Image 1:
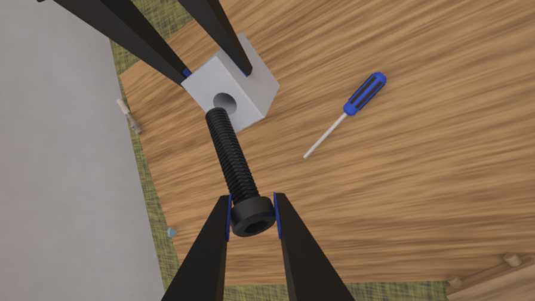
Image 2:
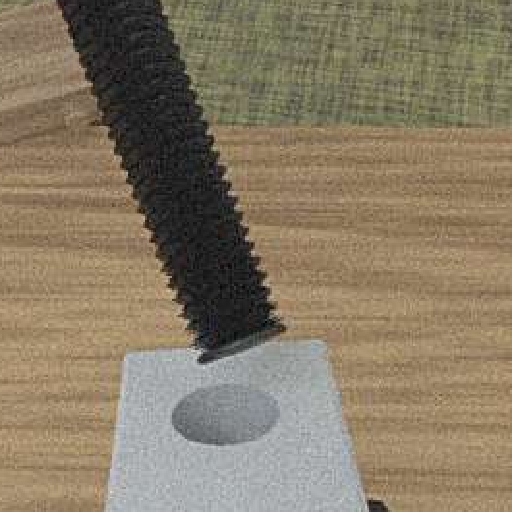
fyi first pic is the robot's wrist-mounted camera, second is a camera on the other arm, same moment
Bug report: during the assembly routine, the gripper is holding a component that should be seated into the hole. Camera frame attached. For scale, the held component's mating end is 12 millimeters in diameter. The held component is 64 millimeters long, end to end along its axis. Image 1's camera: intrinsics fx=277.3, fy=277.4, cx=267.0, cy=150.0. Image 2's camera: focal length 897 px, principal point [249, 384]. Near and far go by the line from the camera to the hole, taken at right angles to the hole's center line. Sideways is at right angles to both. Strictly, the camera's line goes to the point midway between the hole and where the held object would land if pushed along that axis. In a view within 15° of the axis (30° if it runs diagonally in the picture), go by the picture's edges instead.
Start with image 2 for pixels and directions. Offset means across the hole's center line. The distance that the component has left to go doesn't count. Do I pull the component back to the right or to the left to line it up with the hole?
left
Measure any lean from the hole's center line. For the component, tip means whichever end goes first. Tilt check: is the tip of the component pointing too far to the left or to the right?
right
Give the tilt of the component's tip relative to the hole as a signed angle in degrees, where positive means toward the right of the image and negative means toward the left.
+17.6°
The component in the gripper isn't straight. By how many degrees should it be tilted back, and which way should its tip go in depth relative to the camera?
33.1°, tip away from the camera
